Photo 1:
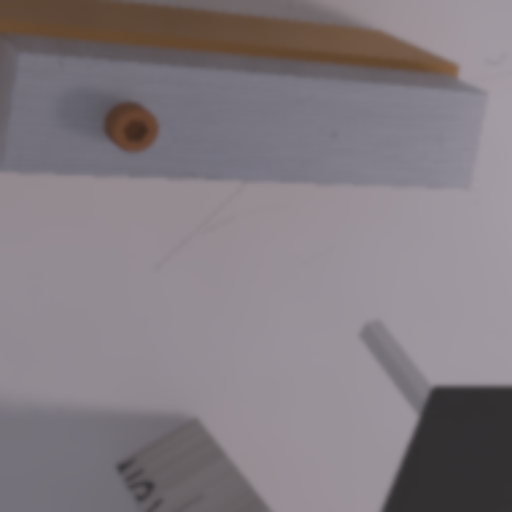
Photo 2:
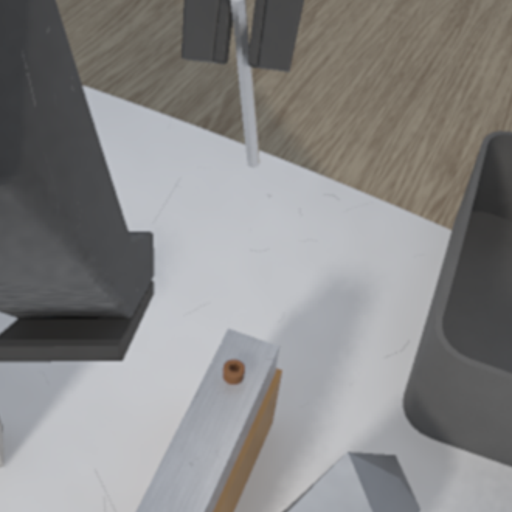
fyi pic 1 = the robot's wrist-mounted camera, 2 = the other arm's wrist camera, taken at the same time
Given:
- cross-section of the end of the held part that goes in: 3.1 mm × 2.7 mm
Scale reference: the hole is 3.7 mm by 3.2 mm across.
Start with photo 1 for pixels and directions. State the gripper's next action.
Swing the held part's tail end 3° right and 8° toward the top of the picture, pivoting on its tip. Roll it 14° clockwise, as seen from its tail end. Then guide it straight in.
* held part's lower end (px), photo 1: (371, 331)
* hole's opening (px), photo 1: (136, 131)
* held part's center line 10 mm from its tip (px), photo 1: (410, 382)
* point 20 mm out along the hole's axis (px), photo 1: (177, 166)
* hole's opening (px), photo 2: (234, 367)
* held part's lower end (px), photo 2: (253, 164)
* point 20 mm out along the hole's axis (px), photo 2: (237, 329)
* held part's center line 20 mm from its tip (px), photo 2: (247, 92)
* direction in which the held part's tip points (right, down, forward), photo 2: [0.10, 0.61, 0.78]
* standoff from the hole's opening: 84 mm
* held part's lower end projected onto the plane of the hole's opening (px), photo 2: (234, 367)
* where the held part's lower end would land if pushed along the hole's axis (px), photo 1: (136, 131)
